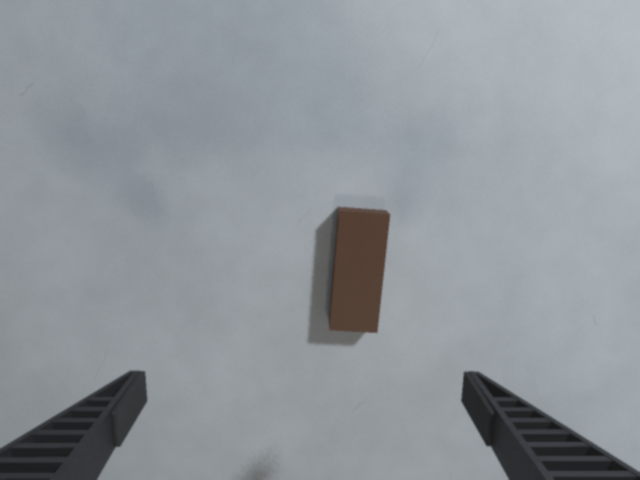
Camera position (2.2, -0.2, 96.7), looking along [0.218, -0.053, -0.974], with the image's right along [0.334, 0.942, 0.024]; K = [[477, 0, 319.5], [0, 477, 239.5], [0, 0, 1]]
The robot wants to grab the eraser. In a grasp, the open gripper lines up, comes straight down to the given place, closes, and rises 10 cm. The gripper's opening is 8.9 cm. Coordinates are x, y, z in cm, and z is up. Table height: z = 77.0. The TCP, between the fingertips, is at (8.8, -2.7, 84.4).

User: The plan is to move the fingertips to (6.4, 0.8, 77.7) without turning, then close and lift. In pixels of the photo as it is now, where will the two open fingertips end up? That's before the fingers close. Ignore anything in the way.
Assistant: (256, 219) and (474, 221)

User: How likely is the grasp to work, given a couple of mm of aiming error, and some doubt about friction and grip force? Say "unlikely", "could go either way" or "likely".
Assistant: likely
